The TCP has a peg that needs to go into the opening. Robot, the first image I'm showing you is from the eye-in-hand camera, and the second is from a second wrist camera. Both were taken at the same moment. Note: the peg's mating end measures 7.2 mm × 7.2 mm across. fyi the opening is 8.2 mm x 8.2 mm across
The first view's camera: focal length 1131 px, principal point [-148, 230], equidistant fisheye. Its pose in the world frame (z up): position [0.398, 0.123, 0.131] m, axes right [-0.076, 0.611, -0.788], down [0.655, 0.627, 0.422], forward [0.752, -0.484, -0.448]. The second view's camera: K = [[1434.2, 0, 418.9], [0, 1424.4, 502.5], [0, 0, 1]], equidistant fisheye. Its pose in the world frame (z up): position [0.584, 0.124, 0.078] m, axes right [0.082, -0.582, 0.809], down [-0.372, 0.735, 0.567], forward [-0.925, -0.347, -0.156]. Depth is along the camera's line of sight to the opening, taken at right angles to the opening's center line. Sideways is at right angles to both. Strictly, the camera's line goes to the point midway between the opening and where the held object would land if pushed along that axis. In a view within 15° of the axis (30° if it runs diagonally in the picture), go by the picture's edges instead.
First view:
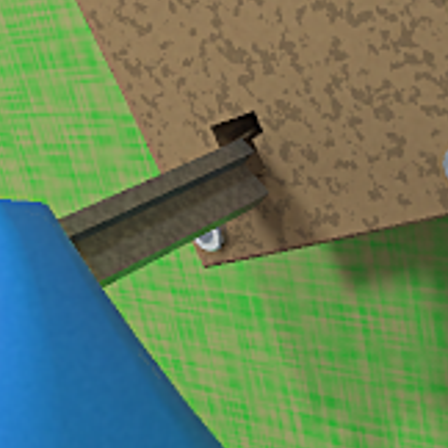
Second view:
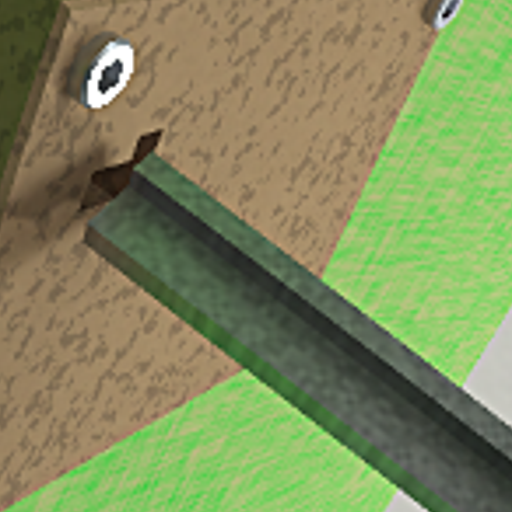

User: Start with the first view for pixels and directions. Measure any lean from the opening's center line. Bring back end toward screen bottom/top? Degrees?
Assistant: Toward screen bottom, 5°
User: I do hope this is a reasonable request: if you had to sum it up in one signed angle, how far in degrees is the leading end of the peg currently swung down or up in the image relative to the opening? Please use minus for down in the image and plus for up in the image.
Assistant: -5°
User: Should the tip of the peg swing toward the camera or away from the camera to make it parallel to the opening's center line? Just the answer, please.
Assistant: toward
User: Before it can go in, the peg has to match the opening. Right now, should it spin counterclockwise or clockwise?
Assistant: clockwise
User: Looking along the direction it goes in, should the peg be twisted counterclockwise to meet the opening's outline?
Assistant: No.
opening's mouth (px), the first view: [245, 148]
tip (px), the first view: [245, 177]
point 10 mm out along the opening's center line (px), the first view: [197, 179]
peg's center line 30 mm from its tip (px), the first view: [97, 250]
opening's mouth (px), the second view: [117, 181]
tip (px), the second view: [114, 205]
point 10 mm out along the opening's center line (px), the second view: [214, 245]
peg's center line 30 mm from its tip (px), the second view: [423, 444]
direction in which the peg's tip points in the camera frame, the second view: [-0.79, -0.62, -0.02]
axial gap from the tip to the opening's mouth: 2 mm
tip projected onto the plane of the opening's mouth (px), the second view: [92, 190]
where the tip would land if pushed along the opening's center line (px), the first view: [255, 170]
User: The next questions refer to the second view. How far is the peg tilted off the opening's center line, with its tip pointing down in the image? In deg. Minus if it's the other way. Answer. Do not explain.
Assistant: -4
